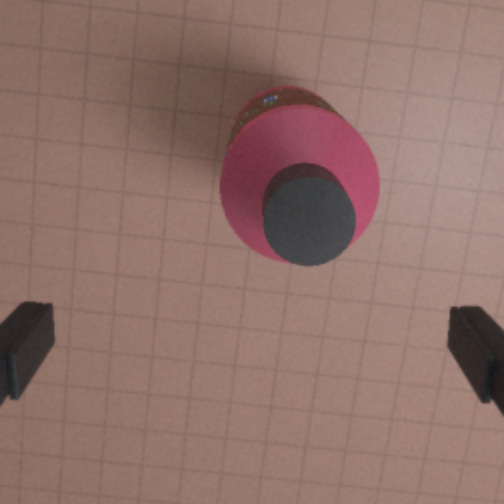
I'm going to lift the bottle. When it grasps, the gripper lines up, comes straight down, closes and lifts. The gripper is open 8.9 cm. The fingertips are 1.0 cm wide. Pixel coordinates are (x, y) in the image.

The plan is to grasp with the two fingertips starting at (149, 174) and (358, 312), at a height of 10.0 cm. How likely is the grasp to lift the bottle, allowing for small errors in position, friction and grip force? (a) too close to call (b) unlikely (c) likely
b
